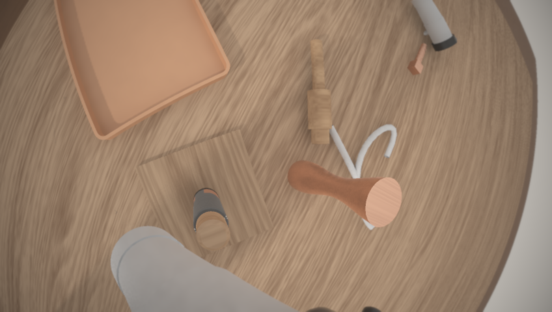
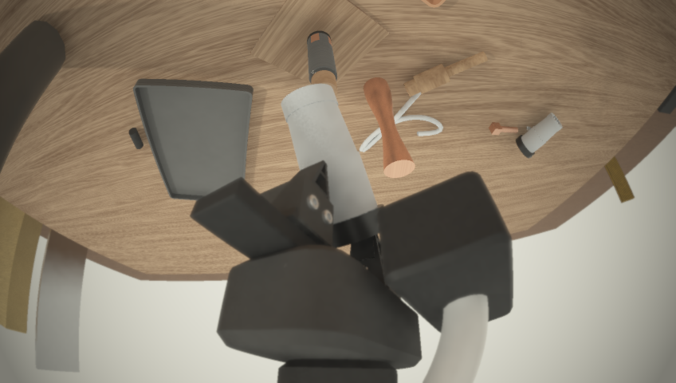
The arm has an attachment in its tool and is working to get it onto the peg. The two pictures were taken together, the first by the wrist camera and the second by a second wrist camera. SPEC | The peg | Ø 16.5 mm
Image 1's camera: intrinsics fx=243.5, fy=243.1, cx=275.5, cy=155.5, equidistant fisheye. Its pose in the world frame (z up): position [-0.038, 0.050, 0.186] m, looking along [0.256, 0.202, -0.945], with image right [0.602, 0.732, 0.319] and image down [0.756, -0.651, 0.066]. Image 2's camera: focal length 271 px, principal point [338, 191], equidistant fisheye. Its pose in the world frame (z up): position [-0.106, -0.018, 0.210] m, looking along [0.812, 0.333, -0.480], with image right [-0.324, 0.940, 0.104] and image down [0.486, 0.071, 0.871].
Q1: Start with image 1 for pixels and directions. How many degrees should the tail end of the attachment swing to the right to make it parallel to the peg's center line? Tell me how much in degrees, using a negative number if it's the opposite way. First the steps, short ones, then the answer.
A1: Leading end at [146, 261]
20 mm back along its center line: [170, 289]
If it were straight, that would be at [136, 293]
The difference has a component of 33.5 px to the right
At about 3.42 px/mm, that's 33.5 / 3.42 = 9.8 mm
Its tail end leans asin(9.8 / 20) = 29° that way, so its leading end points to the left
Answer: -29
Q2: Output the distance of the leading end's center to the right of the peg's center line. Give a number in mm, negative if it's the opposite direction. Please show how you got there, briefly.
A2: Leading end at [146, 261], peg at [213, 237]
Gap along the axis ≈ 29.7 mm
Pushed straight on, it lands at [157, 231]
Its miss has a component of 57.1 px to the left
Scale that way ≈ 2.12 px/mm
Offset = 57.1 / 2.12 = 26.9 mm
Answer: -26.9
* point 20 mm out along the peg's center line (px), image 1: [217, 255]
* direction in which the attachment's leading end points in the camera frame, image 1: [-0.74, -0.08, 0.66]
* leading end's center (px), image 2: [306, 96]
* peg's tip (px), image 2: [325, 94]
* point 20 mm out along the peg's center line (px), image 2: [327, 116]
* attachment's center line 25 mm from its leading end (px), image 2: [322, 142]
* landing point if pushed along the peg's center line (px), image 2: [305, 64]
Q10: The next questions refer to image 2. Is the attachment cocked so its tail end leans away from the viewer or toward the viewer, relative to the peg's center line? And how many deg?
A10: 27° away
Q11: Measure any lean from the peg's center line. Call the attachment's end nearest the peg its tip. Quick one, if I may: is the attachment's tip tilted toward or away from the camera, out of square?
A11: Toward
